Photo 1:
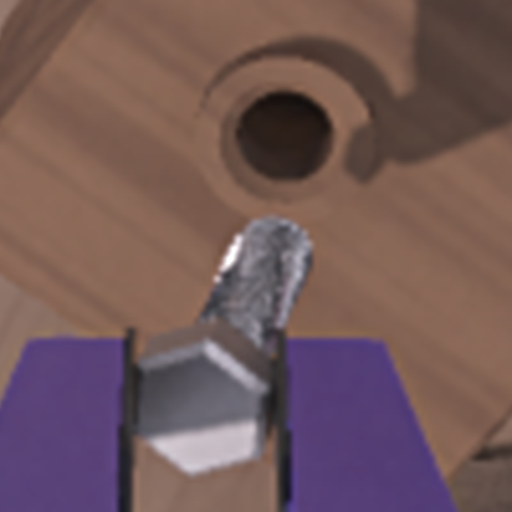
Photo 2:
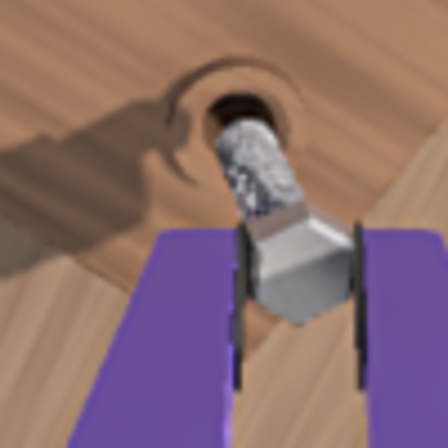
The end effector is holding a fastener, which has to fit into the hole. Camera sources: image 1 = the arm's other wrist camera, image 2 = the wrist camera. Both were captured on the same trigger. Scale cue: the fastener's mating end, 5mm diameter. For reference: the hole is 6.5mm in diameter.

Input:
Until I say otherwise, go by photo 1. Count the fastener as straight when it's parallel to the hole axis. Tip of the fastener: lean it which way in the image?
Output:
Left

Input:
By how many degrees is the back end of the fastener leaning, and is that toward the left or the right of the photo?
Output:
7°, toward the left.

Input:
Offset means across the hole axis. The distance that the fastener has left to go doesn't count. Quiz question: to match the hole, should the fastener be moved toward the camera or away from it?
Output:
Toward it

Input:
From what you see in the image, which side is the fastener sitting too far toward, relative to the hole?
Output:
The right

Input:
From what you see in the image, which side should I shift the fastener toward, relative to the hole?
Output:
The left

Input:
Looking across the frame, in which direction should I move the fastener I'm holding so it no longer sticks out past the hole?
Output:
To the left.
